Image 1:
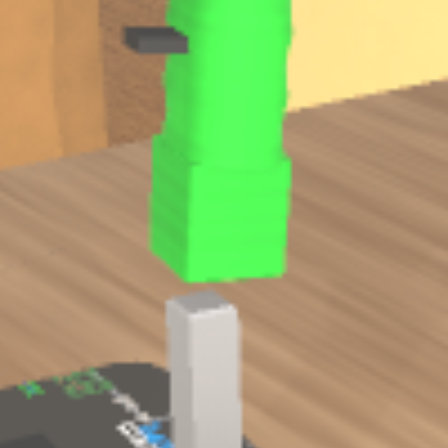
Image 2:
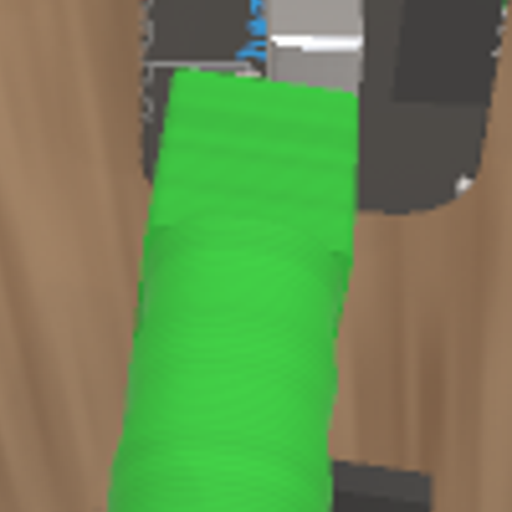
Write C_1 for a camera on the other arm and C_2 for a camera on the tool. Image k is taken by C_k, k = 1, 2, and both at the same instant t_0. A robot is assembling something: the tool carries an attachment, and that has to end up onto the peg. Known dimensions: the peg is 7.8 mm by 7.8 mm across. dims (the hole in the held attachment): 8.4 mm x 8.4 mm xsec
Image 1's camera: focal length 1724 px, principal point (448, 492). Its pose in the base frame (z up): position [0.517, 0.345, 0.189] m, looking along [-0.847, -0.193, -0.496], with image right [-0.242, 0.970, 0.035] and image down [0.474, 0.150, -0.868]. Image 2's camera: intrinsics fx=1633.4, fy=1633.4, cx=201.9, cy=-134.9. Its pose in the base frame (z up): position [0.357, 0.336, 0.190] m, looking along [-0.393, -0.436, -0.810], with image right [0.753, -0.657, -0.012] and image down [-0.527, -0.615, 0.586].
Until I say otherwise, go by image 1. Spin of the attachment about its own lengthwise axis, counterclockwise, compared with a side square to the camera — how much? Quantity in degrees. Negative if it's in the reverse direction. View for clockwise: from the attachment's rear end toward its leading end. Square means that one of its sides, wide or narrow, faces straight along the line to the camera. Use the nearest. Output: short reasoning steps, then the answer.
Across its leading end, its midline runs from (166, 265) to (264, 258)
Square to the camera, that would run from (162, 258) to (268, 266)
So it's rolled about 24° counterclockwise
So: 24
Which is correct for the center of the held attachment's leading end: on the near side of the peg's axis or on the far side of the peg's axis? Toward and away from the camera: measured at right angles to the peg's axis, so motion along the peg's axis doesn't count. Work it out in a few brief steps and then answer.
Image 1: leading end at (215, 262), peg at (201, 301)
Image 2: leading end at (257, 143), peg at (315, 76)
Let g be the gap along the axis, d the offset away from image 1's camera, and s the offset to the right in image 1
s ≈ 2.3 mm
In image 1 it looks 5.7 mm out along the axis: 0.92 g + 0.4 d = 5.7
In image 2 it looks -5.3 mm across the axis (right is positive): -0.53 d - 0.85 s = -5.3
Solving: g = 3.5 mm, d = 6.3 mm
So: Far side
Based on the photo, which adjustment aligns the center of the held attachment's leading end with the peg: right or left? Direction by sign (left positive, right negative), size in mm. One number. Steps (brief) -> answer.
Leading end at (215, 262), peg at (201, 301)
Gap along the axis ≈ 3.5 mm
Pushed straight on, it lands at (216, 284)
Its miss has a component of 15.6 px right
Scale that way ≈ 6.86 px/mm
Offset = 15.6 / 6.86 = 2.3 mm
So: 2.3
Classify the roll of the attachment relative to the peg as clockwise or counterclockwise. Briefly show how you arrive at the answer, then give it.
Across its leading end, its midline runs from (166, 265) to (264, 258)
Matched to the peg, that would run from (167, 267) to (262, 257)
So it's rolled about 4° clockwise
So: Clockwise
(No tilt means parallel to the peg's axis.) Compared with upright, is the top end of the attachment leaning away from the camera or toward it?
away
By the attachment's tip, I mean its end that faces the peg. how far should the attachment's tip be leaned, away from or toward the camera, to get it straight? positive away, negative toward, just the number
+2°
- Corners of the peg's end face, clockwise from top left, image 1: (171, 297), (211, 289), (232, 305), (191, 313)
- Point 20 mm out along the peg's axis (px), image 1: (196, 169)
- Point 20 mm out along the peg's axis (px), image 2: (327, 260)
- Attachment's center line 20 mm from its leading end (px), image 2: (235, 334)
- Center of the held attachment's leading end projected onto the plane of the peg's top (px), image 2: (256, 114)
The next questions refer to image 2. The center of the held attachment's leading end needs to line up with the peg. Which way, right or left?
Right
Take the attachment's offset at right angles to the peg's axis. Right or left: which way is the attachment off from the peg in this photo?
It's off to the left.
